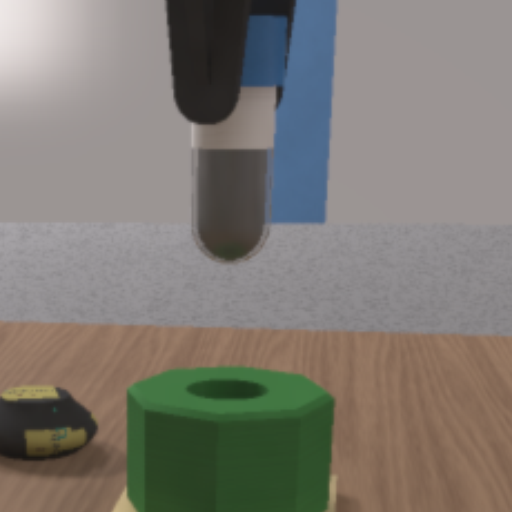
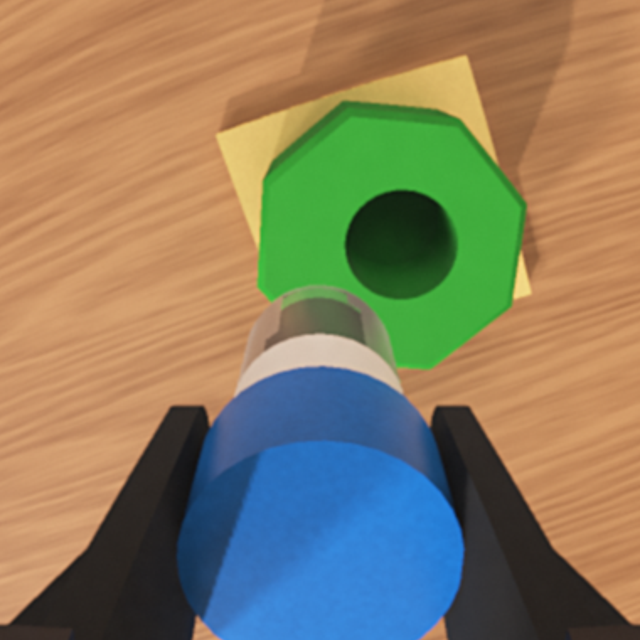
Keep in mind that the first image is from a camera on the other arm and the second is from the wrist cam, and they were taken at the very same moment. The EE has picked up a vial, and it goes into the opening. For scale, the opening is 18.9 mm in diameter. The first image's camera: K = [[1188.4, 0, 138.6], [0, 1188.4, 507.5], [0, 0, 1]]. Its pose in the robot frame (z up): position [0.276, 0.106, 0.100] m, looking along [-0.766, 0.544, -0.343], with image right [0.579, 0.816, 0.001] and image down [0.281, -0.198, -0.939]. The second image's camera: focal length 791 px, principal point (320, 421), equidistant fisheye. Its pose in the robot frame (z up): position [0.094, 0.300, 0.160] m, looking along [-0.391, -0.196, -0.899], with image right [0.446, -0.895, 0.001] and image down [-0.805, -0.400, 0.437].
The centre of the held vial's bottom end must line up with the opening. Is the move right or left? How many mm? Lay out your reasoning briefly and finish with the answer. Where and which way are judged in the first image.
Tip at (229, 263), opening at (227, 389)
Gap along the axis ≈ 26.3 mm
Pushed straight in, it lands at (226, 373)
Its miss has a component of 1.1 px left
Scale that way ≈ 4.28 px/mm
Offset = 1.1 / 4.28 = 0.3 mm
=> Right, 0.3 mm

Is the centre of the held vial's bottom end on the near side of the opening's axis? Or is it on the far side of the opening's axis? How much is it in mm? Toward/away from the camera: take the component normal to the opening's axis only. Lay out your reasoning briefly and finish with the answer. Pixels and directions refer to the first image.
The first image: tip at (229, 263), opening at (227, 389)
The second image: tip at (318, 334), opening at (401, 245)
Let g be the gap along the axis, d the offset away from the first image's camera, and s the offset to the right in the first image
s ≈ -0.3 mm
In the first image it looks 29.2 mm out along the axis: 0.97 g + 0.25 d = 29.2
In the second image it looks -15.1 mm across the axis (right is positive): -1.0 d + 0.01 s = -15.1
Solving: g = 26.2 mm, d = 15.1 mm
=> Far side, 15.1 mm

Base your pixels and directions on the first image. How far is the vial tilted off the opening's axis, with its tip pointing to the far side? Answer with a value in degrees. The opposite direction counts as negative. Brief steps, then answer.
If it were straight, the vial would be seen about 82° from end-on
It's seen about 81° from end-on
Its rear end leans 82 - 81 = 1° to the near side, so its tip points to the far side
=> 1
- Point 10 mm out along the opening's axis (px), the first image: (228, 346)
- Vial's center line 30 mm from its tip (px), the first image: (233, 127)
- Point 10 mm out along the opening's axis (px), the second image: (408, 260)
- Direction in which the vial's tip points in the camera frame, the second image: [0.00, -0.44, 0.90]
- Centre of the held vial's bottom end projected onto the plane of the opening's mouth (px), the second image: (318, 281)

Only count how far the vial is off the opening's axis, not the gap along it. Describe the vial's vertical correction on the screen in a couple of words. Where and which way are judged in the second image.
Move it up
